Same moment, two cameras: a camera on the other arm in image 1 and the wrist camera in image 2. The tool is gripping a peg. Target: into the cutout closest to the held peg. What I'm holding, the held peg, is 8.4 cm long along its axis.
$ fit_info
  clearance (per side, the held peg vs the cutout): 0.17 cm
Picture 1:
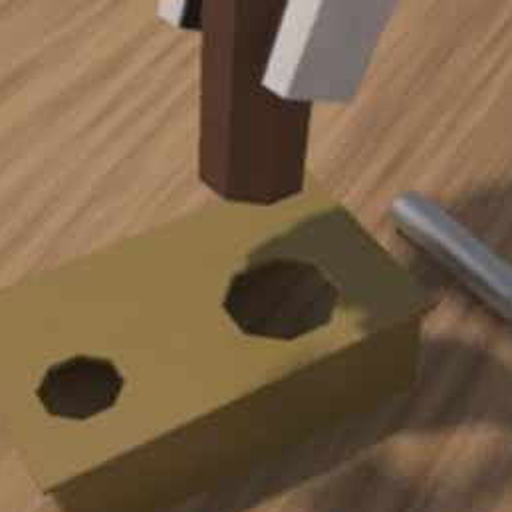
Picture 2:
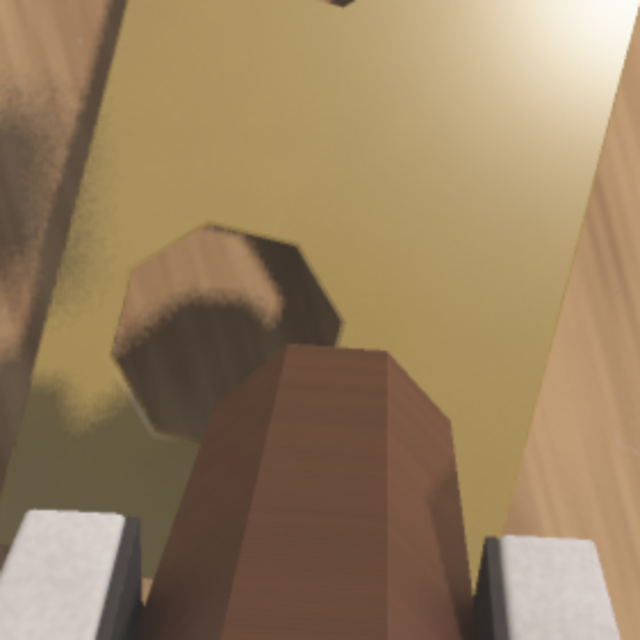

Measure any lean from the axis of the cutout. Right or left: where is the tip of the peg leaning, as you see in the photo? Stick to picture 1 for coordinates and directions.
left
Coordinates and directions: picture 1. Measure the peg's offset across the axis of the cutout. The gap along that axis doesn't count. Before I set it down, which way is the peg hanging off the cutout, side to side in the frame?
Left
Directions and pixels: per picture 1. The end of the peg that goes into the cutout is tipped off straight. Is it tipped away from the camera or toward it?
toward
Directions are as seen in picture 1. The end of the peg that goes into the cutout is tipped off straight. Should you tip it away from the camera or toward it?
away
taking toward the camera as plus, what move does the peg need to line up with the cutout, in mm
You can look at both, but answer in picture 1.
+15.1 mm
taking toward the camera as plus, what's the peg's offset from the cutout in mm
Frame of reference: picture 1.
-15.1 mm
